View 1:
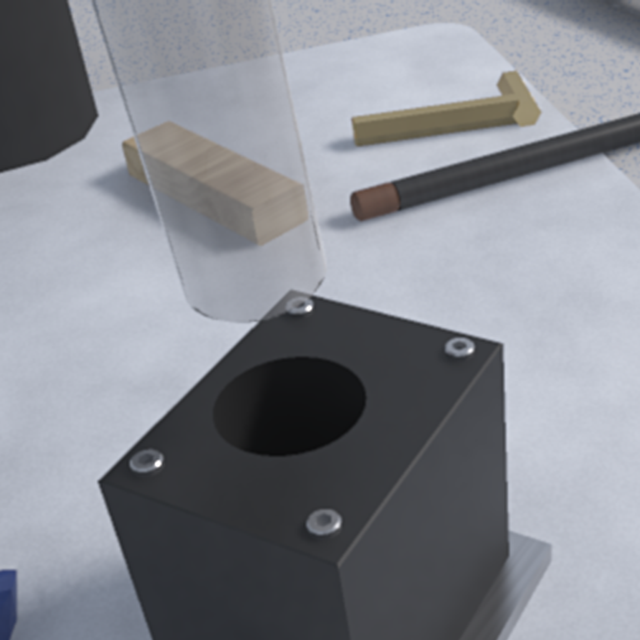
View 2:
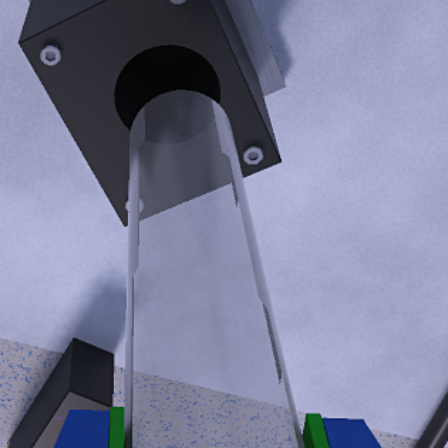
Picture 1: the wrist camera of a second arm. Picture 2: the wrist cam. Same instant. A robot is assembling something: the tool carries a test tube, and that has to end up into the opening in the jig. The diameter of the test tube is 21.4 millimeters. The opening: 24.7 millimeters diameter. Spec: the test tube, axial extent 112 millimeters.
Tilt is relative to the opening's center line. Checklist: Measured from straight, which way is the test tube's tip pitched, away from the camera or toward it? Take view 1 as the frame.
The tip is pitched 2° away from the camera.
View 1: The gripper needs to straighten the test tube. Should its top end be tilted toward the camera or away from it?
away
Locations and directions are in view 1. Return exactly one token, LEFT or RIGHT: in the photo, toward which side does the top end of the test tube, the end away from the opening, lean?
LEFT
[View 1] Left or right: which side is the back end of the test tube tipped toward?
Left
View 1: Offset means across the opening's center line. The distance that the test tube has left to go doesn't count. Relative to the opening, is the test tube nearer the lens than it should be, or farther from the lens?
Farther
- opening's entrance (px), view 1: (289, 404)
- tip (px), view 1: (256, 282)
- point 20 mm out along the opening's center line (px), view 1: (270, 301)
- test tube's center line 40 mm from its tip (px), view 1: (189, 24)
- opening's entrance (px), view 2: (167, 96)
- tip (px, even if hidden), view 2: (180, 137)
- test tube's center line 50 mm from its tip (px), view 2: (192, 255)
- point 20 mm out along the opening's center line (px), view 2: (169, 134)
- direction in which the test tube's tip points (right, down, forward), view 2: [0.04, -0.52, 0.85]
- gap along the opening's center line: 22.7 mm
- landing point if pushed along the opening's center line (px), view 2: (176, 93)
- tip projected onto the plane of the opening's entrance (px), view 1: (279, 399)
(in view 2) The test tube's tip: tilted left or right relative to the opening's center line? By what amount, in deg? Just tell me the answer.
0°
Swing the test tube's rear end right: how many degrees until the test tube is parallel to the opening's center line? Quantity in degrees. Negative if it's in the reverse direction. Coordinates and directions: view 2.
0
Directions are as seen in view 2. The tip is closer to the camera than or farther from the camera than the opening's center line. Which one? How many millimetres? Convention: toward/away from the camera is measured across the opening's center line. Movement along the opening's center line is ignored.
closer, 0.4 mm
